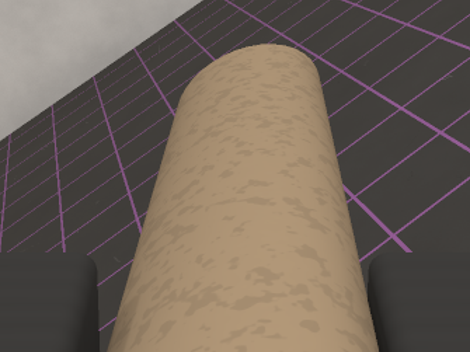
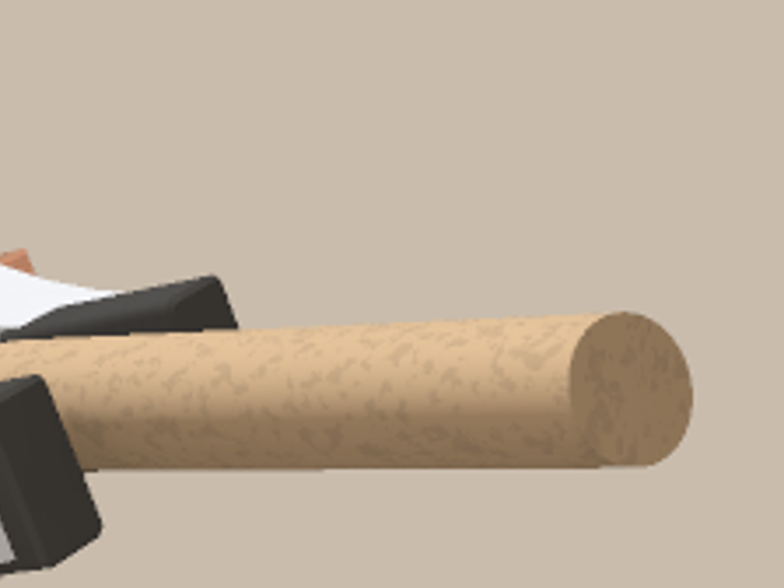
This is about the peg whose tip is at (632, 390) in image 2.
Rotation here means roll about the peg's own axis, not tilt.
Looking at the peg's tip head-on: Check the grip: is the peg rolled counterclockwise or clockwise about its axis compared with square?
Clockwise

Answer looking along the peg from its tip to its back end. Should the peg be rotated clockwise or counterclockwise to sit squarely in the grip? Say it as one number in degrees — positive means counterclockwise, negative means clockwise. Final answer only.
27.7

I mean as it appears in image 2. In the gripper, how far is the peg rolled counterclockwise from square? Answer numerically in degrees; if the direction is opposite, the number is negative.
-27.7
